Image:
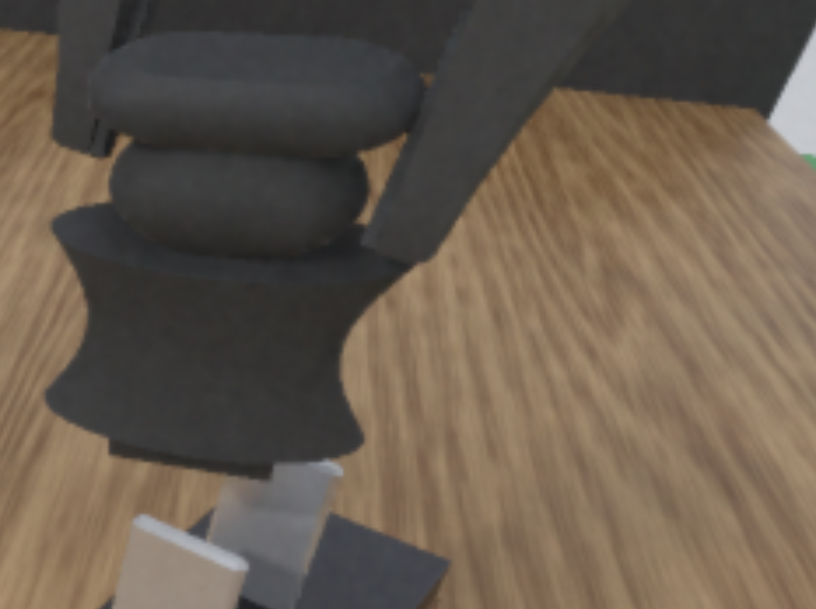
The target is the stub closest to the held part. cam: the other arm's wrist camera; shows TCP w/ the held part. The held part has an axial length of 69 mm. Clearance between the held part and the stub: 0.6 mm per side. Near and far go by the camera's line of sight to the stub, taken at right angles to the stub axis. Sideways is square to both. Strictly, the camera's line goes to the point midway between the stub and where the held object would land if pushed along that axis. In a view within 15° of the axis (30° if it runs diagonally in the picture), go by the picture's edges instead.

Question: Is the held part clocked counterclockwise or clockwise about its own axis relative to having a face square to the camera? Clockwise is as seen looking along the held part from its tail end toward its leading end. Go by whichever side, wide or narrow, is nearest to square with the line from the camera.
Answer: clockwise
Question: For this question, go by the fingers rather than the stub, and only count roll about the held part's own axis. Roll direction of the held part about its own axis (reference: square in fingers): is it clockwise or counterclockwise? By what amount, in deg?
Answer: counterclockwise, 17 degrees
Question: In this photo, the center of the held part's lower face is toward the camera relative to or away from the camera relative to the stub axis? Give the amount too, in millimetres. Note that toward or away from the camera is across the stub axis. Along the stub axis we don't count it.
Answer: away, 1 mm
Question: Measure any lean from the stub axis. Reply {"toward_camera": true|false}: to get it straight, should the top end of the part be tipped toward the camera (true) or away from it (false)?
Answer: {"toward_camera": false}
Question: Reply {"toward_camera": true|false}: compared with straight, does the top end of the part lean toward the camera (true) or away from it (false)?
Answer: {"toward_camera": true}
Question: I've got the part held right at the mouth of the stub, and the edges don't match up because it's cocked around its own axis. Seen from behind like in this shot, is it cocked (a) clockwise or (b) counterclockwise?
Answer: b
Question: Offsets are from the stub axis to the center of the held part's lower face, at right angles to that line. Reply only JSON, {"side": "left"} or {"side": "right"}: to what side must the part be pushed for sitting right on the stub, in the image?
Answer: {"side": "right"}
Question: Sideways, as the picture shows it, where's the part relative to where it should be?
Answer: Too far left
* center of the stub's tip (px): [190, 538]
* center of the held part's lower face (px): [190, 453]
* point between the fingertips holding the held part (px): [227, 199]
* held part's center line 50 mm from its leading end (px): [234, 190]
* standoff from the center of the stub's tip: 17 mm
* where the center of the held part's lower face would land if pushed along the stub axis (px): [171, 529]
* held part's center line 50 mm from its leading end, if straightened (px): [264, 168]
